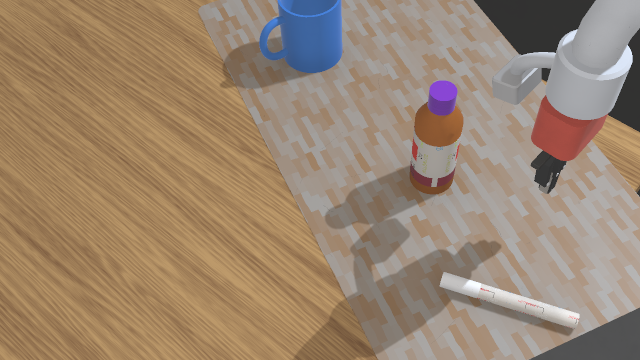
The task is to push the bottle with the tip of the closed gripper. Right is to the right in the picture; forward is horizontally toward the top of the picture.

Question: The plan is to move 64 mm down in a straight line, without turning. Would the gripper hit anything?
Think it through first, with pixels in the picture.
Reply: Path of the gripper's tip: (546, 187) to (534, 220)
Height above the table: 73 mm to 9 mm
Nothing is in the way.
Answer: No
